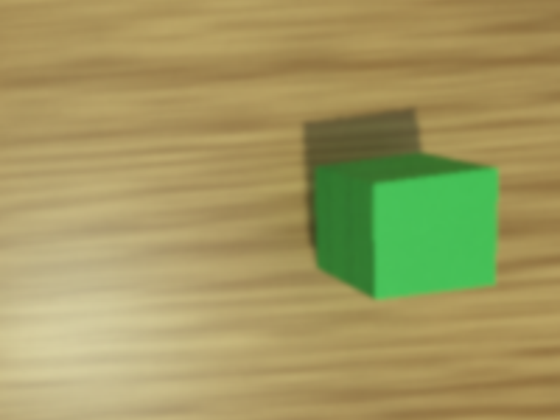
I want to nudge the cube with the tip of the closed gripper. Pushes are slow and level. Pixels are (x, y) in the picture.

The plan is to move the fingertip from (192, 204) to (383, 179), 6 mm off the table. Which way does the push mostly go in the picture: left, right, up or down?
right

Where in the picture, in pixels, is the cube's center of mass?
(399, 222)

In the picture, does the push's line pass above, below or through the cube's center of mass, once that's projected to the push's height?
Above it

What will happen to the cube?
It slides, and turns clockwise by about 35° (seen from above).
